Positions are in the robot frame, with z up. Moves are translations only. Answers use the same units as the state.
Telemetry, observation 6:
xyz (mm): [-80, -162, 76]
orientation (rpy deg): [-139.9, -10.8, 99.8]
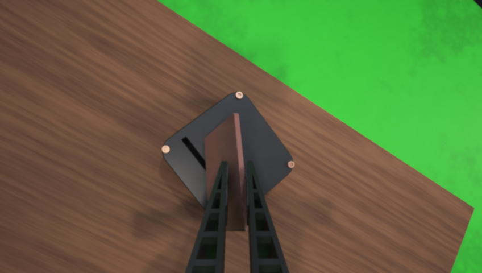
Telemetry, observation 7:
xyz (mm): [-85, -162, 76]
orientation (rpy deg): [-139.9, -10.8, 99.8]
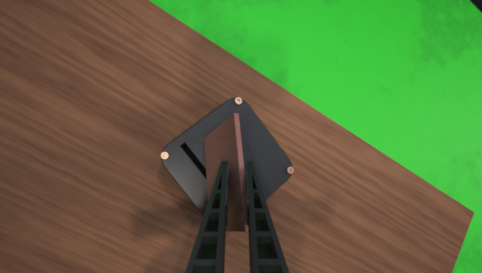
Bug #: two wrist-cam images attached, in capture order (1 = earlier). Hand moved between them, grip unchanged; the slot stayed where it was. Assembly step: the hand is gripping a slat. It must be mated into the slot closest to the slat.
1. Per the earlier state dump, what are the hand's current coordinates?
[-85, -162, 76]
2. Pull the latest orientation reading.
[-139.9, -10.8, 99.8]
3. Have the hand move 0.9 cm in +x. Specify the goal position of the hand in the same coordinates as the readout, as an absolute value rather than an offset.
[-76, -162, 76]
